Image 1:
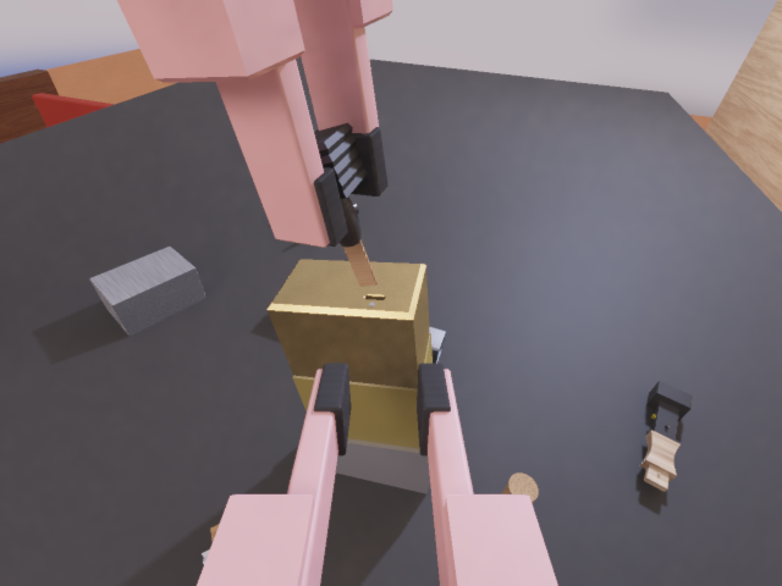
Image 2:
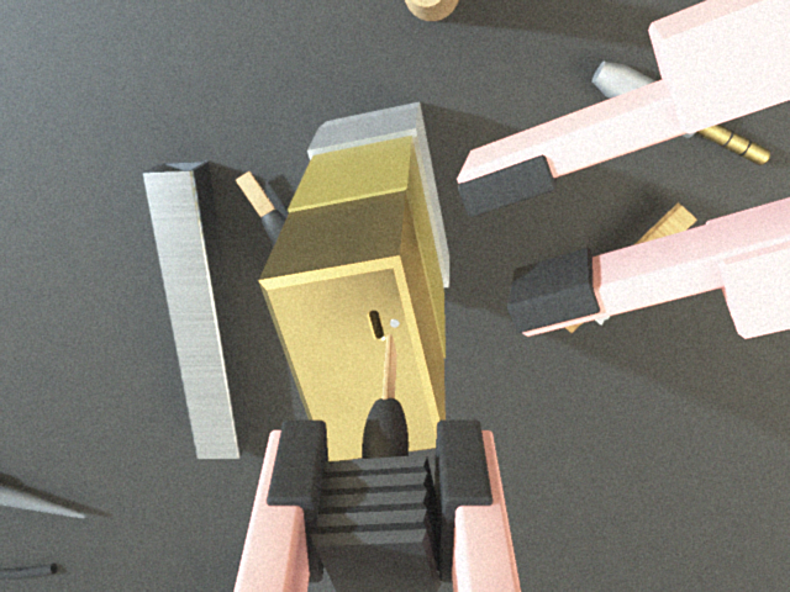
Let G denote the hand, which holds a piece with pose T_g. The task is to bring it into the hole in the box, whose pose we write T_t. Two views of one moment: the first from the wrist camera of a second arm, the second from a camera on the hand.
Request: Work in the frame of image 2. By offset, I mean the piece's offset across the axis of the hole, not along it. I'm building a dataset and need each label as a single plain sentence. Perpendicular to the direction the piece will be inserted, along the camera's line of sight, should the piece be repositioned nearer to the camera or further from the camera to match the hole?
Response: It should be repositioned further from the camera.
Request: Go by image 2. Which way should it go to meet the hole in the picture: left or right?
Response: Left
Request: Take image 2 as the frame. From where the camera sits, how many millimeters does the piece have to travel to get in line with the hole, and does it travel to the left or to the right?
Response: 3.9 mm, to the left
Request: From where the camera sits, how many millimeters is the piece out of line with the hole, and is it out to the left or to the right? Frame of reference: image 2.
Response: 3.9 mm, to the right
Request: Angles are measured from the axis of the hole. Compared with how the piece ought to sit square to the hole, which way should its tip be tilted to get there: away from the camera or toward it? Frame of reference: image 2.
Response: Away from the camera
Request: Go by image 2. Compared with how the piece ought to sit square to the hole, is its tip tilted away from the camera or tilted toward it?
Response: Toward it
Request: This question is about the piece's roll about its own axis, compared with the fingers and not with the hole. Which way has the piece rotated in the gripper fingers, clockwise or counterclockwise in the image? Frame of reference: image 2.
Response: Counterclockwise
